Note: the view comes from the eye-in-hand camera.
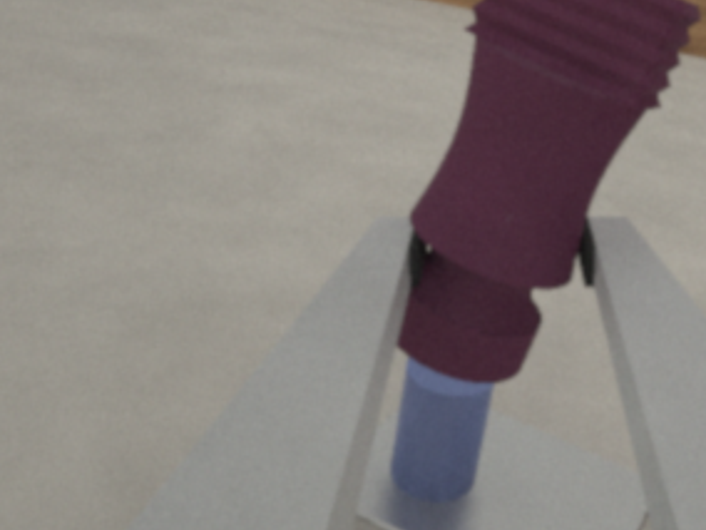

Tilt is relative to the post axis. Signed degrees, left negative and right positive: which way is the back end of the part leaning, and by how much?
+11°
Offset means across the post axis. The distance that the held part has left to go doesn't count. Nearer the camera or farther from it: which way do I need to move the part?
Farther from it.
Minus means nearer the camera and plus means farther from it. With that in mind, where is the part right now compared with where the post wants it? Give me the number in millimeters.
-14.9 mm
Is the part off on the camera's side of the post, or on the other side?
the camera's side
